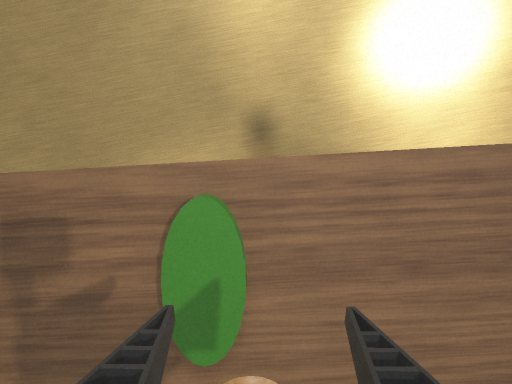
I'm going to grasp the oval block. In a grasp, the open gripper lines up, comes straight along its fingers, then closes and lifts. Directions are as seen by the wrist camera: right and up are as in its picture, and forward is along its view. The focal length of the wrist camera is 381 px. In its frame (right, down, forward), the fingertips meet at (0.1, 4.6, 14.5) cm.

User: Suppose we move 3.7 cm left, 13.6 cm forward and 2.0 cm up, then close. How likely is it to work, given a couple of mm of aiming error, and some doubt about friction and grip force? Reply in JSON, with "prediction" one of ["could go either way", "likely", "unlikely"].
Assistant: {"prediction": "likely"}

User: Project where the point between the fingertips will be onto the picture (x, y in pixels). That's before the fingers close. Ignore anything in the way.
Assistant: (207, 227)

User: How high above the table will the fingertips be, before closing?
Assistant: 0.5 cm

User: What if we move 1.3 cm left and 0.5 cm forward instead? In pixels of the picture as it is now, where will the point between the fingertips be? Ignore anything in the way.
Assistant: (225, 309)

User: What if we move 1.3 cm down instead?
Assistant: (259, 347)

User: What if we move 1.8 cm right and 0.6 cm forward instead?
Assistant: (304, 309)

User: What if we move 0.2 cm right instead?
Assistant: (263, 313)

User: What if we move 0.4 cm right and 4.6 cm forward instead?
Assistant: (266, 284)

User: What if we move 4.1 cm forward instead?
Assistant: (258, 287)

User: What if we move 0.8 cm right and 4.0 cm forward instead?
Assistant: (276, 287)
